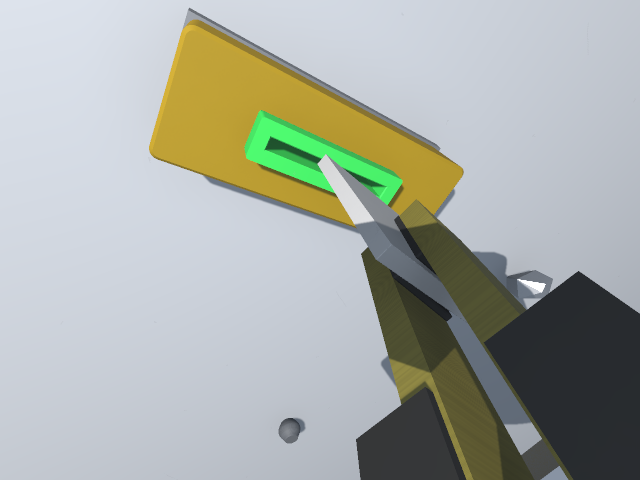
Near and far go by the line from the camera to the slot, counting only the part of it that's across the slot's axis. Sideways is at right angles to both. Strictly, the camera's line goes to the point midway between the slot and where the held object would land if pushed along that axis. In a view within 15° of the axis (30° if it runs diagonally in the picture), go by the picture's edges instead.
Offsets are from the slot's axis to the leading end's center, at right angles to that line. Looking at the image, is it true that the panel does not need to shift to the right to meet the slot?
Yes
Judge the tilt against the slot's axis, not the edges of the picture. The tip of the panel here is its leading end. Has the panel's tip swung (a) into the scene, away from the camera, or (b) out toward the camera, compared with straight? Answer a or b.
a
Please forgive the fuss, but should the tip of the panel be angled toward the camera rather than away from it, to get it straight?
Yes
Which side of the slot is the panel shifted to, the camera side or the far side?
The far side, 16.6 mm.
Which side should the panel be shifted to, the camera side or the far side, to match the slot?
The camera side, 16.6 mm.
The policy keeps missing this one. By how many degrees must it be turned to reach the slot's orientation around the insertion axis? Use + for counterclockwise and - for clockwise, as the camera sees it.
14°
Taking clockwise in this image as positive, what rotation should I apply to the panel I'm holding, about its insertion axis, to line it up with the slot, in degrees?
-14°
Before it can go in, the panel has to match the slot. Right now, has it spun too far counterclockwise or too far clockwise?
clockwise
